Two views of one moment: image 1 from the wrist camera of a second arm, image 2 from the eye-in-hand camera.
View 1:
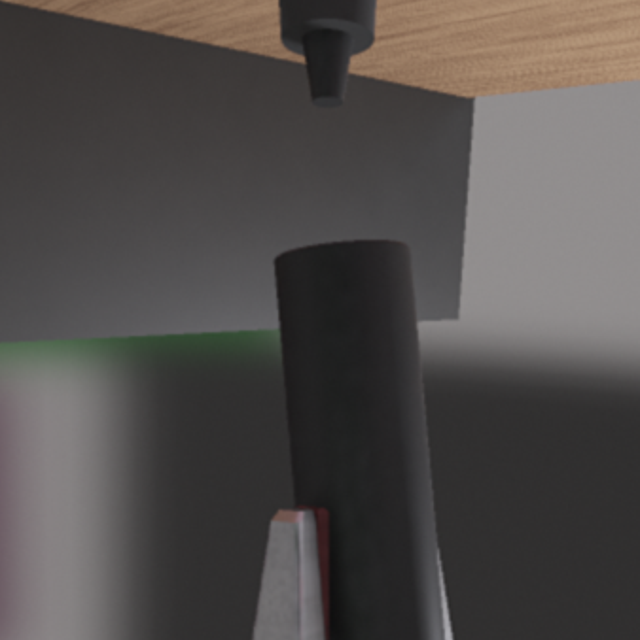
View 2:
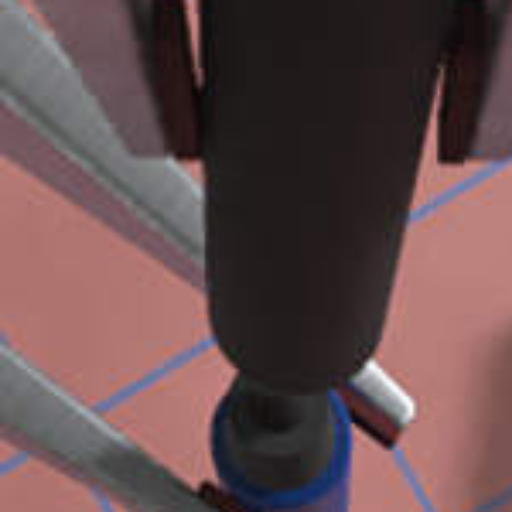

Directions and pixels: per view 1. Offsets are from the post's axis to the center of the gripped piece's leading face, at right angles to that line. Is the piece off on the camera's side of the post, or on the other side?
the other side
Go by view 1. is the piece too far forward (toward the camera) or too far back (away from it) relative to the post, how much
too far back, 2 mm
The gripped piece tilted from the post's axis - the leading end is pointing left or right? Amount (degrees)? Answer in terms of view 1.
4.9 deg left
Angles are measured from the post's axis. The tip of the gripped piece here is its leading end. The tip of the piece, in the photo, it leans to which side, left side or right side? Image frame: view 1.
left
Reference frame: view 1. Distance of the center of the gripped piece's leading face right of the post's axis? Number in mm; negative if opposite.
+2
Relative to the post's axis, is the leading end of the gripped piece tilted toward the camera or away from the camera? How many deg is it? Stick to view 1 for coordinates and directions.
0.8 deg toward
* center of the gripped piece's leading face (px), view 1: (341, 253)
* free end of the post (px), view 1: (327, 102)
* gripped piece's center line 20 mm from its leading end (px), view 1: (356, 418)
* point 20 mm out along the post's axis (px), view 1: (327, 269)
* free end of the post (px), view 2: (275, 379)
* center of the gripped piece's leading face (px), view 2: (296, 309)
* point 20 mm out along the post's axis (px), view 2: (268, 302)
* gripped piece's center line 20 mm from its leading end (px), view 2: (307, 195)
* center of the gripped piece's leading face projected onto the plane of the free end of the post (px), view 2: (299, 377)
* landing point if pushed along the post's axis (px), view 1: (341, 107)
